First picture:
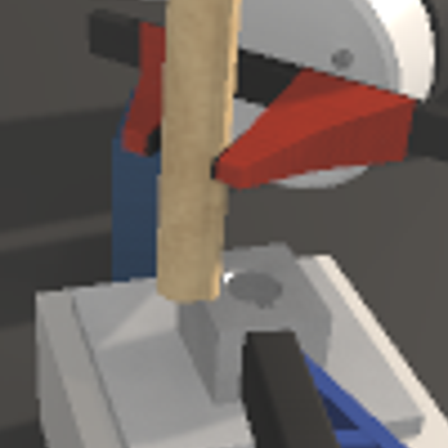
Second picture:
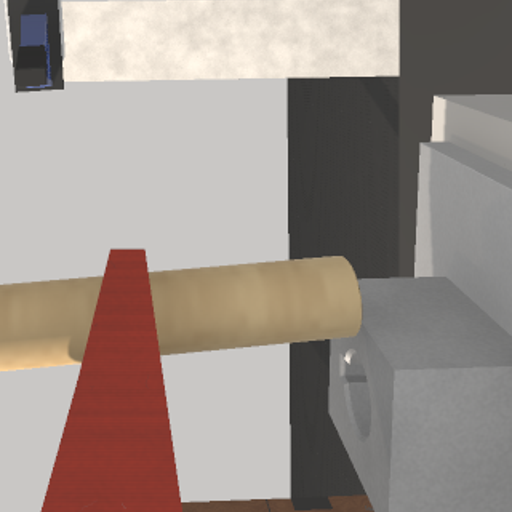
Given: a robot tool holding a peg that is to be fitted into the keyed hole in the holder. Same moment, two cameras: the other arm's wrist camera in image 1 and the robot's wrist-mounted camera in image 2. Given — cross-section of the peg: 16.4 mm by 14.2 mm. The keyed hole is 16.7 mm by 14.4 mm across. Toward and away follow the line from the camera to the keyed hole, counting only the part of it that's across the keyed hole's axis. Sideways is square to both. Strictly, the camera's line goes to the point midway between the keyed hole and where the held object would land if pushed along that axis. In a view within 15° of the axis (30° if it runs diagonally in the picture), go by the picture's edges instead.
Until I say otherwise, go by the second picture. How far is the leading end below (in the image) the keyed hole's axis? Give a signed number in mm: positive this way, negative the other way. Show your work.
Leading end at (347, 295), keyed hole at (356, 394)
Gap along the axis ≈ 2.1 mm
Pushed straight in, it lands at (358, 295)
Its miss has a component of 99.4 px up in the image
Scale that way ≈ 5.84 px/mm
Offset = 99.4 / 5.84 = 17.0 mm
Answer: -17.0
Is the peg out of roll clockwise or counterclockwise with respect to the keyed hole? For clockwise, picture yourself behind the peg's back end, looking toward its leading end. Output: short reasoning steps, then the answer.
Across its leading end, its midline runs from (337, 258) to (357, 334)
Matched to the keyed hole, that would run from (347, 258) to (347, 331)
So it's rolled about 42° counterclockwise
Answer: Counterclockwise
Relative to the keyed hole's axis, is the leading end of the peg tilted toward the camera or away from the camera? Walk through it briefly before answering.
If it were straight, the peg would be seen about 74° from end-on
It's seen about 70° from end-on
Its back end leans 74 - 70 = 4° toward the camera, so its leading end points away from the camera
Answer: Away
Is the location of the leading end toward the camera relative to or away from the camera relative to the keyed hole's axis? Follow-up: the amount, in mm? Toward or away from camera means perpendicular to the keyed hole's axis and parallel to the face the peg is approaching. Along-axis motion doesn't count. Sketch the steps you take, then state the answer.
The second picture: leading end at (347, 295), keyed hole at (356, 394)
The first picture: leading end at (183, 289), keyed hole at (253, 285)
Let g be the gap along the axis, d the offset away from the second picture's camera, and s the offset downward in the second picture
s ≈ -17.0 mm
In the second picture it looks -0.8 mm out along the axis: 0.96 g + 0.28 d + 0.02 s = -0.8
In the first picture it looks -17.6 mm across the axis (right is positive): 0.78 d + 0.62 s = -17.6
Solving: g = 2.2 mm, d = -9.1 mm
Answer: Toward, 9.1 mm
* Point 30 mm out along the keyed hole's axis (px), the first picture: (263, 184)
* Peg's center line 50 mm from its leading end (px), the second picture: (70, 320)
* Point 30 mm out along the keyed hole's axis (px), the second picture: (195, 399)
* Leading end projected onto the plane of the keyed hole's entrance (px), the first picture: (183, 295)
